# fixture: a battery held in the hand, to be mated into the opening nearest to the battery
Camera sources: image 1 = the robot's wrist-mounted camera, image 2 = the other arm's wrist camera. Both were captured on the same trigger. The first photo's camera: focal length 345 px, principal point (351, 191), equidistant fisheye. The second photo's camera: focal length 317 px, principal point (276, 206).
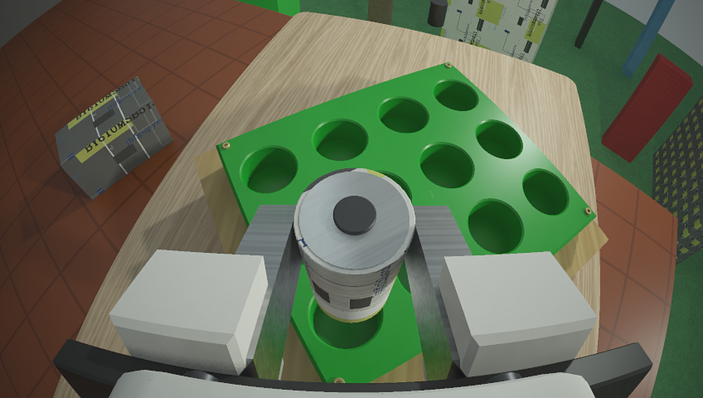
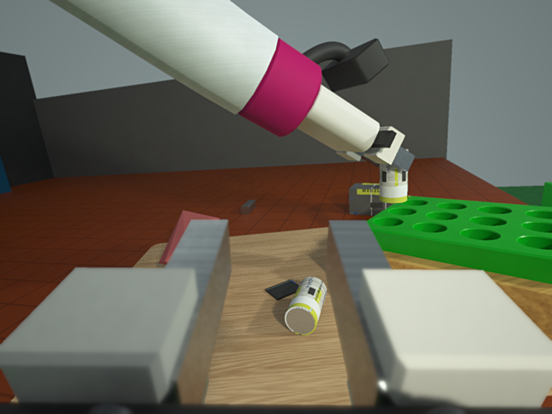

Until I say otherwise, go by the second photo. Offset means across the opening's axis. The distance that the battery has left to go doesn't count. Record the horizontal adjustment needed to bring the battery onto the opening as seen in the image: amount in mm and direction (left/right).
5.1 mm left
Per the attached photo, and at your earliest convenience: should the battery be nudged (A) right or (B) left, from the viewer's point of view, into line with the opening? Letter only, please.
B
